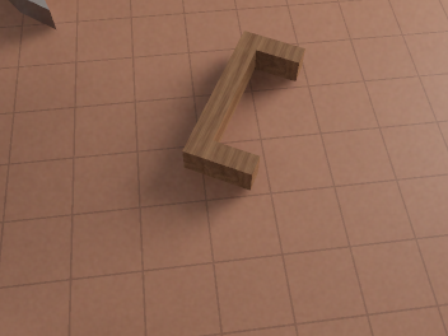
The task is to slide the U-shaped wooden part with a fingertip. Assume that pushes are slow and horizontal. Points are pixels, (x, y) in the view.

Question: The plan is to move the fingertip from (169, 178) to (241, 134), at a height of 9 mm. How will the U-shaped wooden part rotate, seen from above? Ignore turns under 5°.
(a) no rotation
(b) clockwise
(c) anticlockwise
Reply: c
